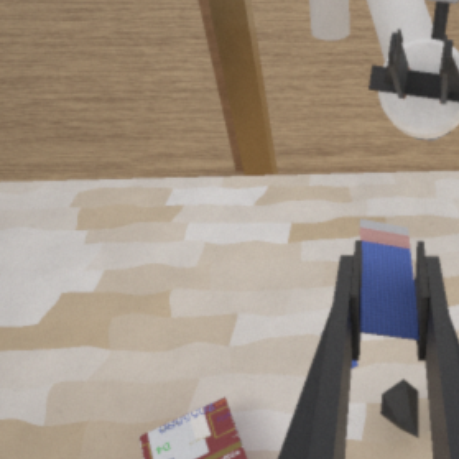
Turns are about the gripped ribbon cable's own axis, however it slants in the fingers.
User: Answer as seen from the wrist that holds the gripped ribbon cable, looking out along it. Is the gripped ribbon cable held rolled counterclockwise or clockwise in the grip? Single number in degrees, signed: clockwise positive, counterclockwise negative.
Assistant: 15
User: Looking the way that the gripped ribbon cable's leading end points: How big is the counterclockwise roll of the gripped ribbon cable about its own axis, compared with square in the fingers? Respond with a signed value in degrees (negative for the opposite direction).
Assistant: -15
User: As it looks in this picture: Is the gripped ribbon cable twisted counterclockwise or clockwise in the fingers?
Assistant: clockwise
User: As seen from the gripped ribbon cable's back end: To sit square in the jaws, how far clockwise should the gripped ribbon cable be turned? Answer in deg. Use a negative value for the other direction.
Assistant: -15
